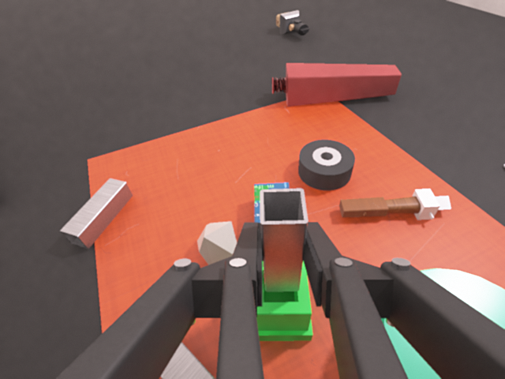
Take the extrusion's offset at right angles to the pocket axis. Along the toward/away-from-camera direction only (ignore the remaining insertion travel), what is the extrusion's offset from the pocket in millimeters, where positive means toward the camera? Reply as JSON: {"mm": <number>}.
{"mm": -2}
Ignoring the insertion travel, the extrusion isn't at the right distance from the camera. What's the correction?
Bring it closer to the camera.
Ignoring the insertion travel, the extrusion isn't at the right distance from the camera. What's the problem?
It's too far from the camera.
